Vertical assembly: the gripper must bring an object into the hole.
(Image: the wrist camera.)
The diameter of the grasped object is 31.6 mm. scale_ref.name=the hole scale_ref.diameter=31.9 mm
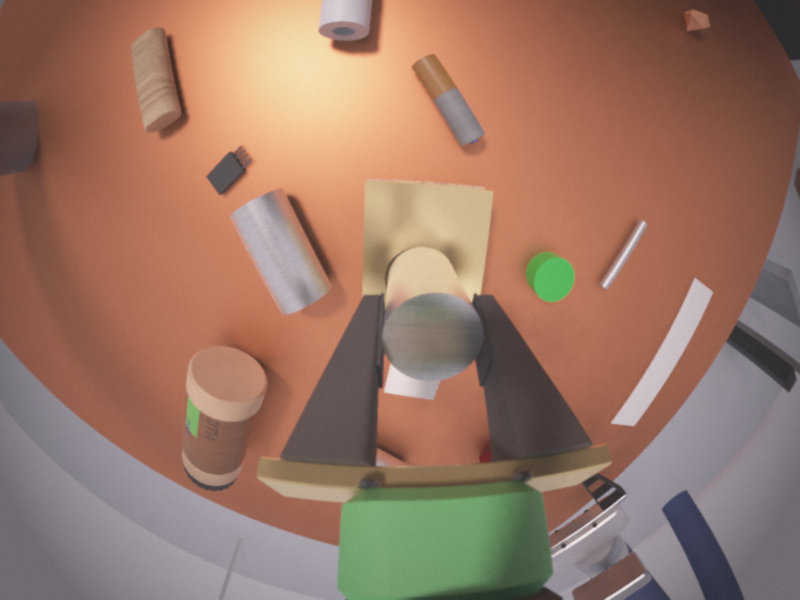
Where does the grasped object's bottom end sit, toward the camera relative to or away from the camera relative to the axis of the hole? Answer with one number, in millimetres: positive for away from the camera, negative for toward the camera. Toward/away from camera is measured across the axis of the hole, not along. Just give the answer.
-0.7
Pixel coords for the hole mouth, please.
x=417, y=279
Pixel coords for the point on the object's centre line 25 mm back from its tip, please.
x=425, y=299
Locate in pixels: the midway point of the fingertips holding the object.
x=428, y=307
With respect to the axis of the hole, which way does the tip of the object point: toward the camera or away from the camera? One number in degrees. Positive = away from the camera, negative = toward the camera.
0
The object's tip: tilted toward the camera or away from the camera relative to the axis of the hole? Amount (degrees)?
0°
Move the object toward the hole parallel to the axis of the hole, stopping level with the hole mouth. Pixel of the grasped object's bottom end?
x=421, y=277
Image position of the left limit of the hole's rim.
x=385, y=285
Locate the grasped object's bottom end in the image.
x=421, y=279
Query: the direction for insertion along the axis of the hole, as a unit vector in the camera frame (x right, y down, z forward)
[0.00, -0.38, 0.93]
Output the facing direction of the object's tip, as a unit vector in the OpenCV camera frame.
[0.00, -0.38, 0.93]
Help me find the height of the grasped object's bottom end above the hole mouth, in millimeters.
2.8 mm
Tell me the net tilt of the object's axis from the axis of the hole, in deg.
0°
